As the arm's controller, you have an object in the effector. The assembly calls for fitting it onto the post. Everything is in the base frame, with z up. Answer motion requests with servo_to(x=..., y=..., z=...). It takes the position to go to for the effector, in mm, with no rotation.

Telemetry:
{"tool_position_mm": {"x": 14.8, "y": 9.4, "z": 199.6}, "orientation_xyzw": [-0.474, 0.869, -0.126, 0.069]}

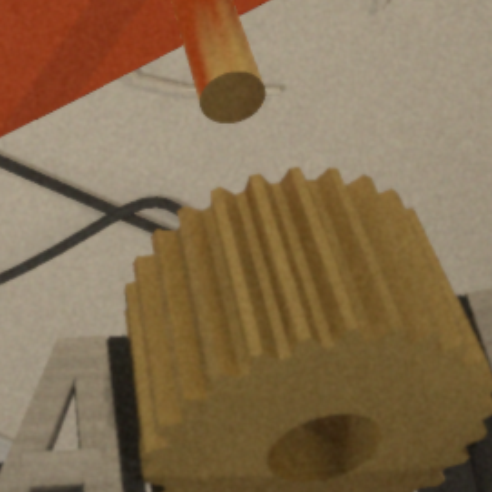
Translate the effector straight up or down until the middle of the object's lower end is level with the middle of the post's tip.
servo_to(x=14.8, y=9.4, z=161.6)
